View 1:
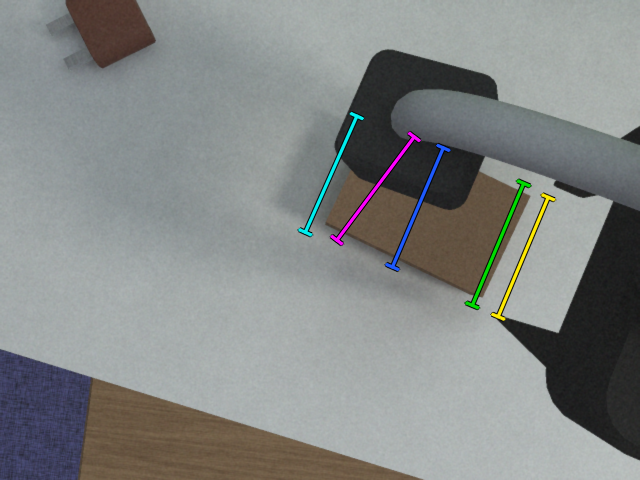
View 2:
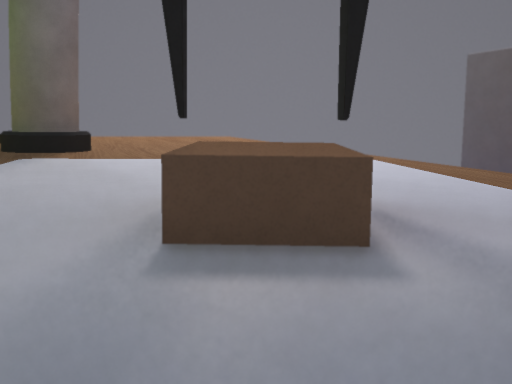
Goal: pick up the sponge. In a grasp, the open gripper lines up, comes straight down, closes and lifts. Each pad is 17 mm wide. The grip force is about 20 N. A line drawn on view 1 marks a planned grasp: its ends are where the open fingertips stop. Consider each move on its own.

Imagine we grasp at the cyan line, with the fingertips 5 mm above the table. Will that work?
No

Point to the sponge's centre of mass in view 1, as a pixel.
(424, 210)

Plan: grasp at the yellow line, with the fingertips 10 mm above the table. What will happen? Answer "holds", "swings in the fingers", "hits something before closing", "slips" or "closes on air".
closes on air
